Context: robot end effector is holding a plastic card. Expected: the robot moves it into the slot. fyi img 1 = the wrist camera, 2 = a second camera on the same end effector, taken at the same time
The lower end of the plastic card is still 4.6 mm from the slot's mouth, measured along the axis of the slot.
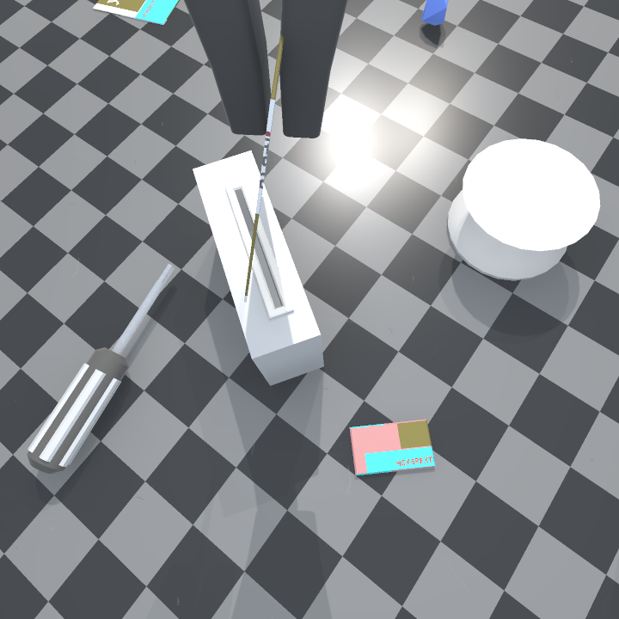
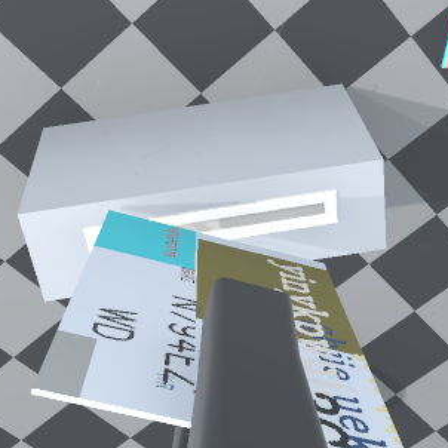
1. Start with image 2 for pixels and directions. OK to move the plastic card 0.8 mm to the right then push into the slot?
No. That move goes the wrong way. Tilt the plastic card's back end 15° away from the viewer, pivoting on its tip. Roll it 23° anticlockwise, as seen from its back end. Move the plastic card 0.8 mm to the left. Then slide it straight in.
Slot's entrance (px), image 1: (257, 244)
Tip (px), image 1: (254, 240)
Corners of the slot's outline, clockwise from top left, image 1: (234, 189), (240, 187), (282, 305), (275, 307)
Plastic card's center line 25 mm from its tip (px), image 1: (260, 198)
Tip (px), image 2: (217, 238)
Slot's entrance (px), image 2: (213, 226)
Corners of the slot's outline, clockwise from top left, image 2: (99, 239), (324, 204), (325, 214), (101, 249)
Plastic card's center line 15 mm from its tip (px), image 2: (219, 259)
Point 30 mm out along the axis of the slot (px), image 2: (221, 300)
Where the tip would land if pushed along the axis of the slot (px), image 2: (216, 228)
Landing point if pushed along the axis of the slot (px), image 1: (256, 246)

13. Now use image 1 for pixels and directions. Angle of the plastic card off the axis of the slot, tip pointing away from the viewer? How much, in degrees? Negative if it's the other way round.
-1

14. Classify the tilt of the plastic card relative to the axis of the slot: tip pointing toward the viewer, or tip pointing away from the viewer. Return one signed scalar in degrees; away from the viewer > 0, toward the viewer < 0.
-1
